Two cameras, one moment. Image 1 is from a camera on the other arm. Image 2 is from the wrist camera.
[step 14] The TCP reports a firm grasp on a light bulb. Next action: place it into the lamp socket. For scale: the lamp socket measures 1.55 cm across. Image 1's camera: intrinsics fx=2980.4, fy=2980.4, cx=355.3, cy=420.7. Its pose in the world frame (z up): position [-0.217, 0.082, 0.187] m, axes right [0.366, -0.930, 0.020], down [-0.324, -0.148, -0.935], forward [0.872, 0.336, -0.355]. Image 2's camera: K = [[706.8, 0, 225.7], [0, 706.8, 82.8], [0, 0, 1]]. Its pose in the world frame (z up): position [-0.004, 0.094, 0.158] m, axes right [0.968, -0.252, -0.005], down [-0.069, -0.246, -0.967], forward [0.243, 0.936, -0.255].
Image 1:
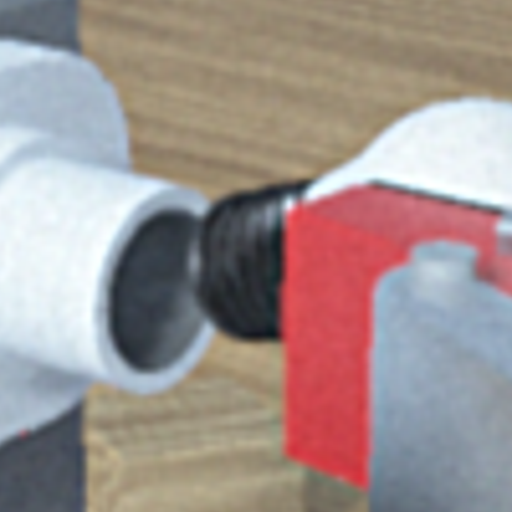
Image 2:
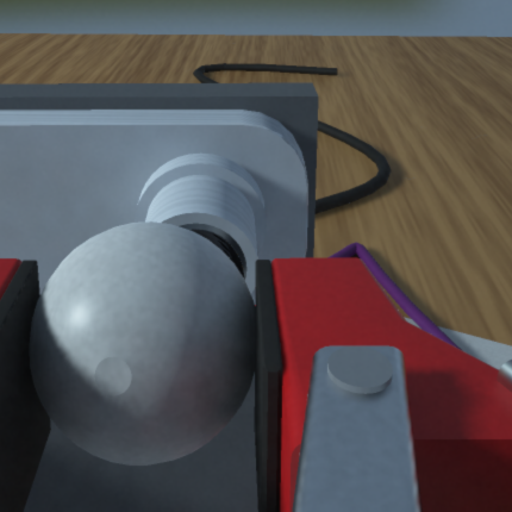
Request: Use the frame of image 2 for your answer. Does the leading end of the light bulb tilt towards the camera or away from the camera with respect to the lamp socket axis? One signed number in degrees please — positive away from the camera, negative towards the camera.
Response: 18
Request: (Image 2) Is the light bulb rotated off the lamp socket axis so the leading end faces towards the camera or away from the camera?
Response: Away
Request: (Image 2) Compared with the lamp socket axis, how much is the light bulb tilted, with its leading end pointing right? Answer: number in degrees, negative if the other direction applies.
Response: 9
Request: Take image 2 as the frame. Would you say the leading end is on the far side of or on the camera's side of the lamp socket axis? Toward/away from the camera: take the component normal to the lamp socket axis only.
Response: Camera's side
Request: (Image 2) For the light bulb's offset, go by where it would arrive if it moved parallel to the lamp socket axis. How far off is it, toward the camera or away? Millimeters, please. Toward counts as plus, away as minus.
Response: +4 mm
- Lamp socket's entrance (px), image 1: (162, 290)
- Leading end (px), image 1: (243, 267)
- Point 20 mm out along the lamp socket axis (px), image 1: (339, 337)
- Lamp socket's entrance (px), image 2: (196, 269)
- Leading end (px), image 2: (197, 276)
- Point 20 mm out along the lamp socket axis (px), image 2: (189, 349)
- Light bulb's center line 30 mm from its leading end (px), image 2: (143, 340)
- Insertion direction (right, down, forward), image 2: [0.01, -0.26, 0.97]
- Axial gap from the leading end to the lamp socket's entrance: 9 mm
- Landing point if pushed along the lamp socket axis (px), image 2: (199, 246)
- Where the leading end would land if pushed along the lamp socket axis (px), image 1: (166, 248)
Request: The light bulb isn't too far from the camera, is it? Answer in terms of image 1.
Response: No, it isn't.
